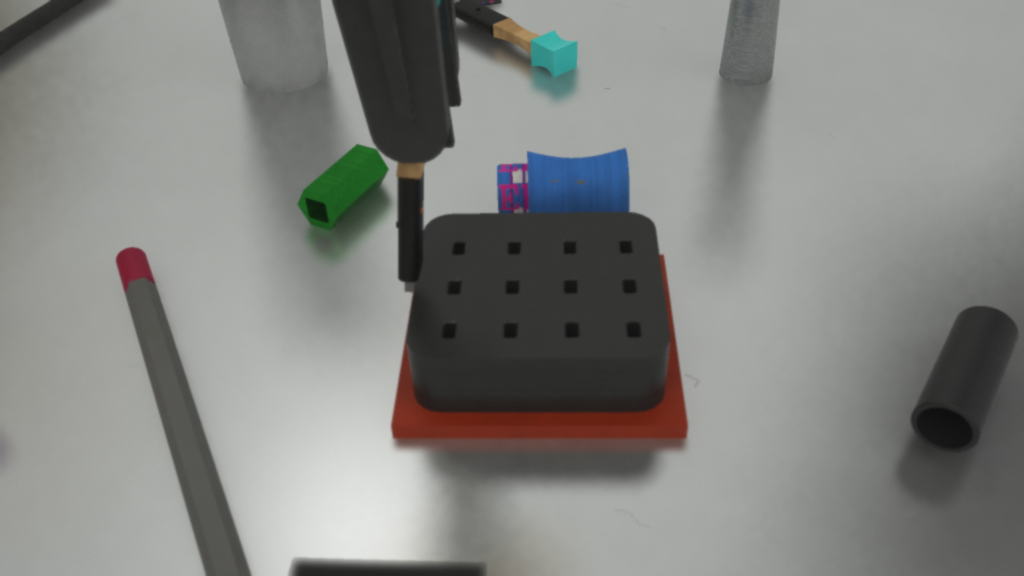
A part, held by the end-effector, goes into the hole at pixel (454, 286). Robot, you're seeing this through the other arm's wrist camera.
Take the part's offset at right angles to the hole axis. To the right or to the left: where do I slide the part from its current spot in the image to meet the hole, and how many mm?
To the right, 9.5 mm
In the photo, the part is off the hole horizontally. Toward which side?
The left side
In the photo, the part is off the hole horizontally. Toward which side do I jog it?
The right side
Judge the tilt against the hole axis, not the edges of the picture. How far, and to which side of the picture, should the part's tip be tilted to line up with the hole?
6° to the right
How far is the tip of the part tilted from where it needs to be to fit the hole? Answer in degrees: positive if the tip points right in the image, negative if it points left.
-6°
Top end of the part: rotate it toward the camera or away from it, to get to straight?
Toward
